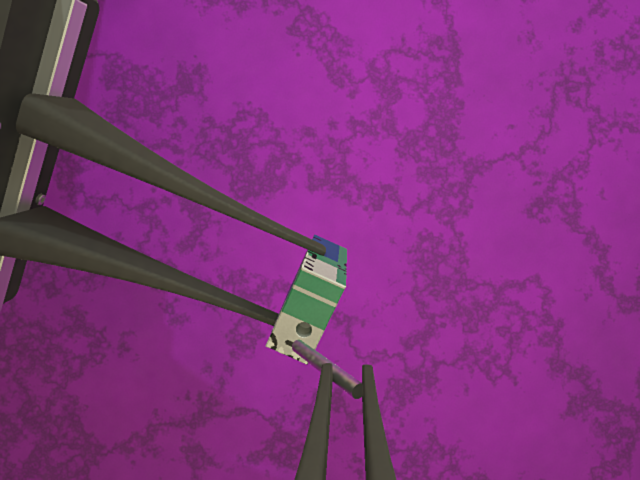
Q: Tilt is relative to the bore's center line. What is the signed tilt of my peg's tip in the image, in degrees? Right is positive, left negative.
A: -33°
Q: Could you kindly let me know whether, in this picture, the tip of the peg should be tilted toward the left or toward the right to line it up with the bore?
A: The tip should be tilted toward the right.
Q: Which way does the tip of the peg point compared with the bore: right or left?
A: Left
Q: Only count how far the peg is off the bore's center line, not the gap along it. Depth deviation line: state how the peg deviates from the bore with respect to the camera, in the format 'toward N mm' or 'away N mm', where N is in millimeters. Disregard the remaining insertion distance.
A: toward 3 mm
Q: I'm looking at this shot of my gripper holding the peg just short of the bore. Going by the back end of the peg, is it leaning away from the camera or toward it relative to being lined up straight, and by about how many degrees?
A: Toward the camera, 12°
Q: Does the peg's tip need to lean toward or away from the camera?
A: It needs to lean toward the camera.
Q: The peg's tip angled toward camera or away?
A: away
